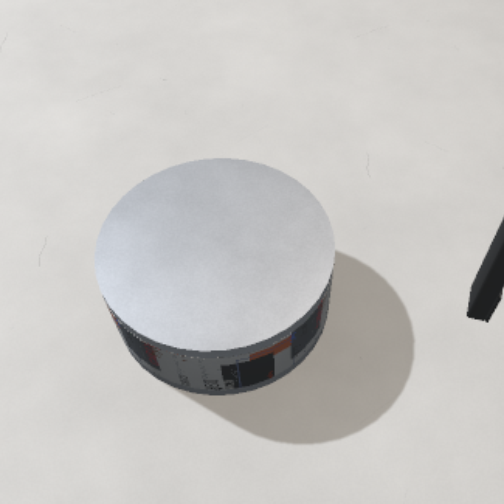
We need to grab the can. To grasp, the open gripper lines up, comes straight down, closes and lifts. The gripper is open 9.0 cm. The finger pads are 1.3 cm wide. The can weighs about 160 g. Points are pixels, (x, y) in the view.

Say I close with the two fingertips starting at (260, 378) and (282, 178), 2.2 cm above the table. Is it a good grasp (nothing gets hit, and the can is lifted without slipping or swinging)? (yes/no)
yes
